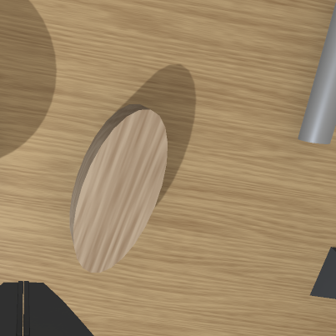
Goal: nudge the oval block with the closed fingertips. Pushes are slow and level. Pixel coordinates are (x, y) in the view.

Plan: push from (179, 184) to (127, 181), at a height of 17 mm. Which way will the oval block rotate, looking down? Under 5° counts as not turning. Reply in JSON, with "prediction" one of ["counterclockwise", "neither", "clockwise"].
{"prediction": "counterclockwise"}
